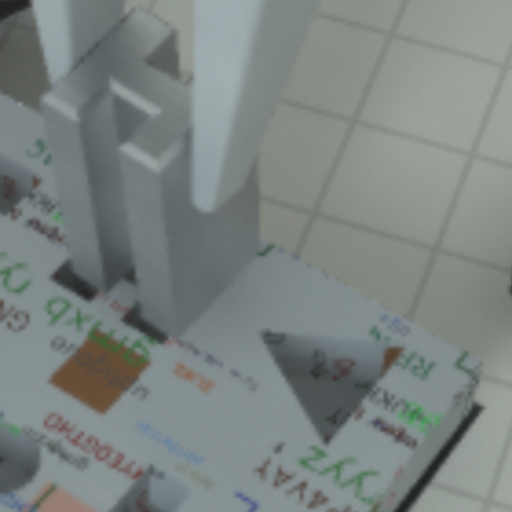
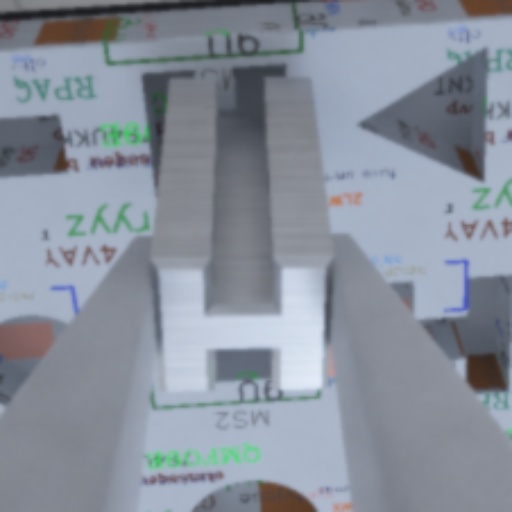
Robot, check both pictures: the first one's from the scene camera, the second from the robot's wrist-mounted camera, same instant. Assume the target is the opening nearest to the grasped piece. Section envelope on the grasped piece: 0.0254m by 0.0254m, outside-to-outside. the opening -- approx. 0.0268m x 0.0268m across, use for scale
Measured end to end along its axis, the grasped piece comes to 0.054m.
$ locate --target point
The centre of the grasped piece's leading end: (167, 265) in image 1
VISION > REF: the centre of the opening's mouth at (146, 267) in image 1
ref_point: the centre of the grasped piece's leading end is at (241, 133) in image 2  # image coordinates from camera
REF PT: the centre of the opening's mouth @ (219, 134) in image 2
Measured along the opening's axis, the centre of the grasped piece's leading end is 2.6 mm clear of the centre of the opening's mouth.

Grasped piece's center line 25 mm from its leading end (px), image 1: (158, 186)
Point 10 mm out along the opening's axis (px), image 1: (146, 233)
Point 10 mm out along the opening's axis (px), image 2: (218, 158)
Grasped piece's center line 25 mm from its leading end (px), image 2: (242, 213)
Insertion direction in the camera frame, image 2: [-0.03, -0.42, 0.91]
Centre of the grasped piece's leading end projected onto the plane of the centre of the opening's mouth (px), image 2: (241, 127)
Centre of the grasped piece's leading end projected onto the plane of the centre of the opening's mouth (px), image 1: (167, 273)

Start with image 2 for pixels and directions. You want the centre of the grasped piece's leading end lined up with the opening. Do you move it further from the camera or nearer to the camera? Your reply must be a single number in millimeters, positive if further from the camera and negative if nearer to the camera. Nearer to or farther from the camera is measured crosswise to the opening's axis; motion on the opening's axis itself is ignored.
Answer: +1.4

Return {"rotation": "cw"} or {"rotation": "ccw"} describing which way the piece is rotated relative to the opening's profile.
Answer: {"rotation": "cw"}

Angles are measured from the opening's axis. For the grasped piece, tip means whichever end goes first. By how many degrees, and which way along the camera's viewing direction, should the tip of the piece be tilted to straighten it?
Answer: 6° away from the camera

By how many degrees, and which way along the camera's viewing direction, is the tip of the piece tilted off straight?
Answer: 6° toward the camera

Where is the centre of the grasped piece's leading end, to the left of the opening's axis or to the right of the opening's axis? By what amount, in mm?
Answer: 4.1 mm right

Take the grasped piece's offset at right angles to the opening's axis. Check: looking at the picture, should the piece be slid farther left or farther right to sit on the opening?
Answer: Farther left

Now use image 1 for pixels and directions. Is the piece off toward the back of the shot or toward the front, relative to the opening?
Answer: Toward the front

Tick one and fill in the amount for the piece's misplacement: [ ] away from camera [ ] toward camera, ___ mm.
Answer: Toward camera, 1.6 mm
